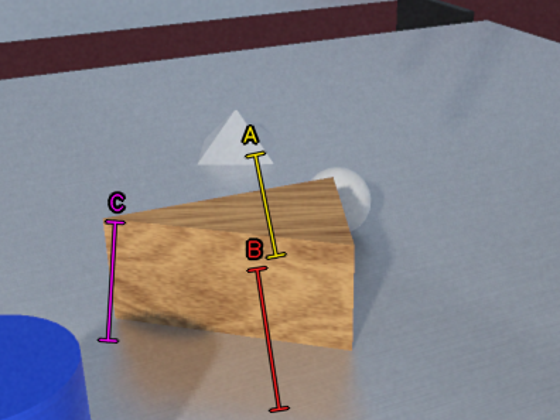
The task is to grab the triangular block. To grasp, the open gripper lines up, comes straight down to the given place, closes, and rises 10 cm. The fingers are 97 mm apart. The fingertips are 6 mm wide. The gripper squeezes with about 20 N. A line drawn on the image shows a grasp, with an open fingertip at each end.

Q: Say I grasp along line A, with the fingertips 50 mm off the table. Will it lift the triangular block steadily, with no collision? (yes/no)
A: no
